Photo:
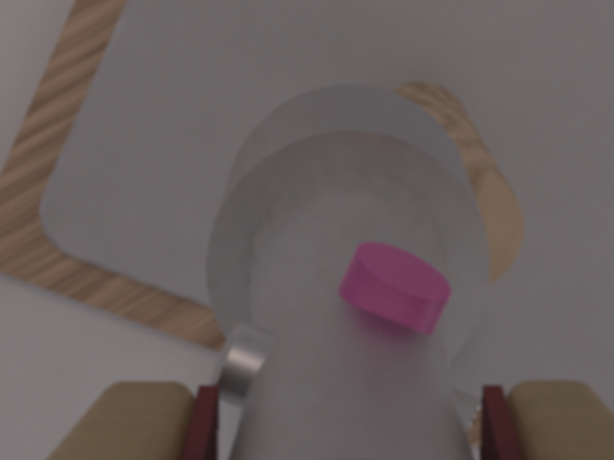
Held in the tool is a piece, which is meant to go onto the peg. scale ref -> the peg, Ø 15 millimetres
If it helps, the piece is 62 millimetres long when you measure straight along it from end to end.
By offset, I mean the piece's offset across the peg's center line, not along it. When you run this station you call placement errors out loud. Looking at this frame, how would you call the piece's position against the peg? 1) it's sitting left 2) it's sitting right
1

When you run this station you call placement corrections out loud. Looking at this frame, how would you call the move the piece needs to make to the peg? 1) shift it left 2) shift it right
2

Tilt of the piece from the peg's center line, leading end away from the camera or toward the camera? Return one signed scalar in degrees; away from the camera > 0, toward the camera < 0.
+1

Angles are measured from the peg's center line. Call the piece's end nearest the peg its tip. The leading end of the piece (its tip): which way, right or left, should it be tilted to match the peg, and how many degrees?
Left, 3°

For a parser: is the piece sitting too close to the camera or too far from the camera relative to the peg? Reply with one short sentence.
It is too close to the camera.

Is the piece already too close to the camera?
Yes

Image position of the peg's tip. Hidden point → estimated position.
(460, 230)

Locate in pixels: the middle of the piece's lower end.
(348, 203)

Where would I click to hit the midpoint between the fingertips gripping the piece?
(350, 433)

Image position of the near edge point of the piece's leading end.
(313, 89)

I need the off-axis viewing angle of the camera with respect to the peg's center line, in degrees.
23 deg

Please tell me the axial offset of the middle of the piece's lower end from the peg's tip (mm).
11 mm

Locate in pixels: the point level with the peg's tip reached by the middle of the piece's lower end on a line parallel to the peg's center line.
(342, 169)

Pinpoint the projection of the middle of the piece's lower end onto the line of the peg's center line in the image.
(476, 269)
